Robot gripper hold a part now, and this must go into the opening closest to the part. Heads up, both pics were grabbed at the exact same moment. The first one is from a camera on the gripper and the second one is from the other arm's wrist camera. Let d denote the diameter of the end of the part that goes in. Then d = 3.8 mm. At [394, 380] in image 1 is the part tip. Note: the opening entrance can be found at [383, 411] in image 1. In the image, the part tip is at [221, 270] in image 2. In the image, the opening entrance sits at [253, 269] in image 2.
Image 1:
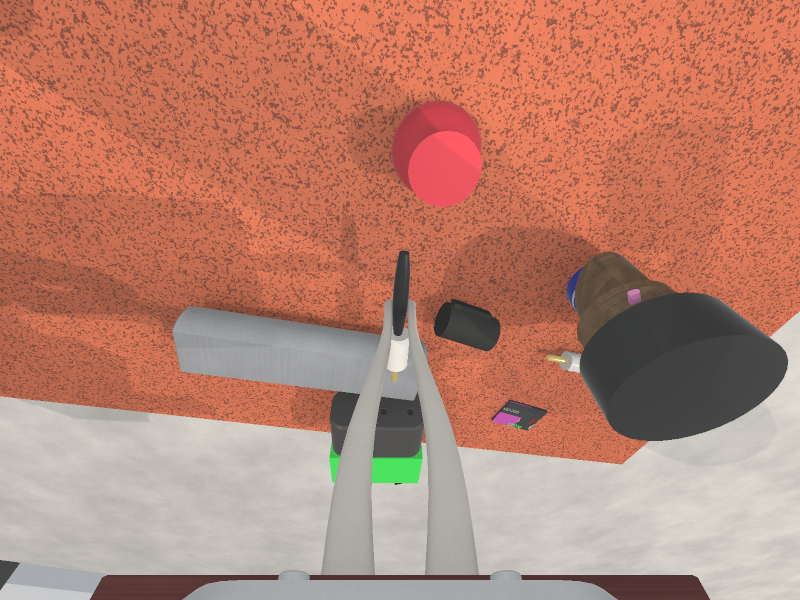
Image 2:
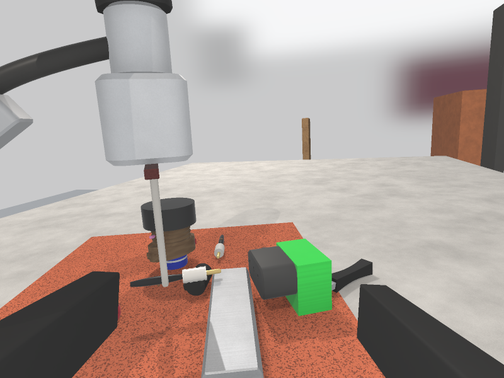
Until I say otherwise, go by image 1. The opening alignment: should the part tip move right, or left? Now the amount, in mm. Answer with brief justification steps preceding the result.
Leading end at [394, 380], opening at [383, 411]
Gap along the axis ≈ 27.5 mm
Pushed straight in, it lands at [391, 413]
Its miss has a component of 7.8 px right
Scale that way ≈ 1.8 px/mm
Offset = 7.8 / 1.8 = 4.3 mm
Answer: left, 4.3 mm
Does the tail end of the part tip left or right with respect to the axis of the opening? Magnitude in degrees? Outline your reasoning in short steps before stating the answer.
Leading end at [394, 380]
50 mm back along its center line: [400, 300]
If it were straight, that would be at [400, 300]
The difference has a component of 0.0 px left
At about 2.38 px/mm, that's 0.0 / 2.38 = 0.0 mm
Its tail end leans asin(0.0 / 50) = 0° that way
Answer: 0°
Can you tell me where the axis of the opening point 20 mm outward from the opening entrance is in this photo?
[385, 387]
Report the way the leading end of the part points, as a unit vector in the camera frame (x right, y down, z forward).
[-0.06, 0.81, 0.59]
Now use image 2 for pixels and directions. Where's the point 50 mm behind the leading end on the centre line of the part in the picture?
[159, 280]
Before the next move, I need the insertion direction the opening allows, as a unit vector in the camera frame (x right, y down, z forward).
[0.97, -0.10, 0.21]
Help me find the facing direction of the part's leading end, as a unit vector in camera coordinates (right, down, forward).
[0.97, -0.10, 0.21]
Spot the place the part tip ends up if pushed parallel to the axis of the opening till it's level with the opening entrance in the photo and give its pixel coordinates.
[252, 265]
